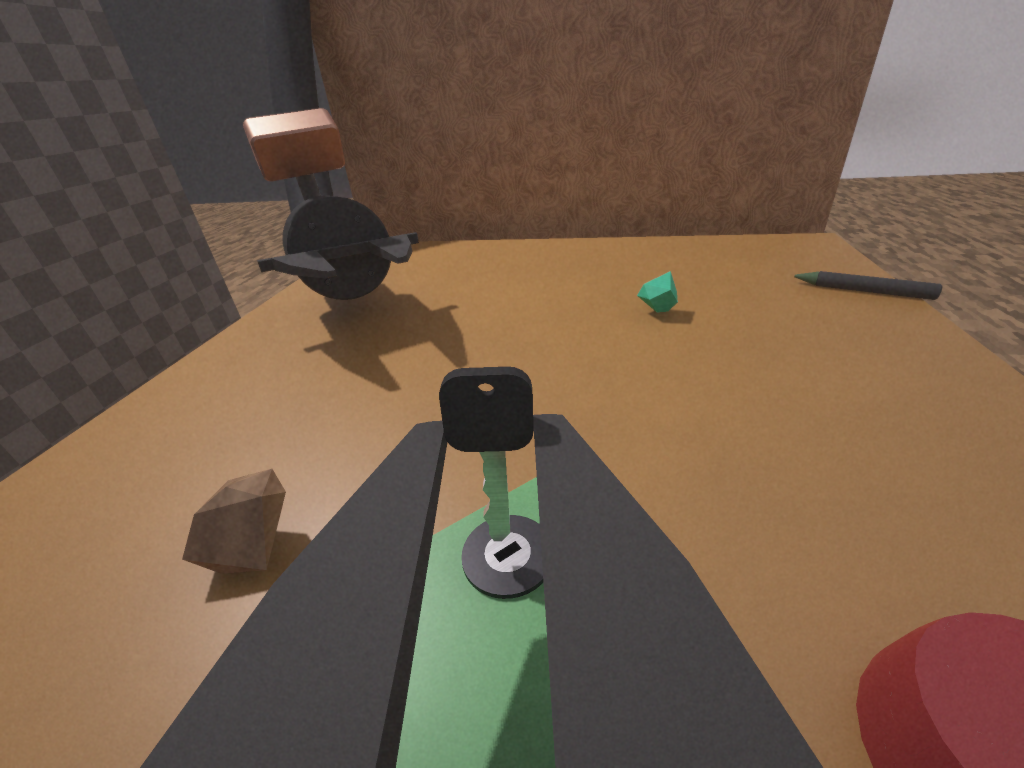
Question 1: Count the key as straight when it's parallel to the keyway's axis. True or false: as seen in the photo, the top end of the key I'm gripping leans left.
False
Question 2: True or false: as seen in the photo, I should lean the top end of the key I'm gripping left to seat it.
True
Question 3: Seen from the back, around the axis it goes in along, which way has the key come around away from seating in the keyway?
Clockwise
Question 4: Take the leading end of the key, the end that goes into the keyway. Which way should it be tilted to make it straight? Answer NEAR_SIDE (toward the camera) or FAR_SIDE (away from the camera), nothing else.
FAR_SIDE
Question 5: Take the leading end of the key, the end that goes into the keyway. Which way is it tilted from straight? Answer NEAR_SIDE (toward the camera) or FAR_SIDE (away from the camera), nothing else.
NEAR_SIDE
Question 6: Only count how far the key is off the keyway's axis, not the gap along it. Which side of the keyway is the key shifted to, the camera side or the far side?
The camera side, 1 mm.
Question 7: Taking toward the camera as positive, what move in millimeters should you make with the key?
-1 mm
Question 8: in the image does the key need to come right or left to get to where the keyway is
right
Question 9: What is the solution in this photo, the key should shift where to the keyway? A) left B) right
B
